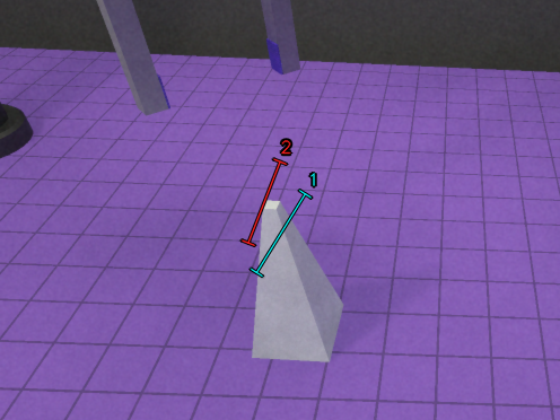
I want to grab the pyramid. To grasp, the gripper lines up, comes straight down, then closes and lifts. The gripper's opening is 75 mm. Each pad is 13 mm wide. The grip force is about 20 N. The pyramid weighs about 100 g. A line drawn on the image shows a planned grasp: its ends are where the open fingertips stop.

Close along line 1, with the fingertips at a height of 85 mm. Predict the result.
It's held firmly, and lifts cleanly.
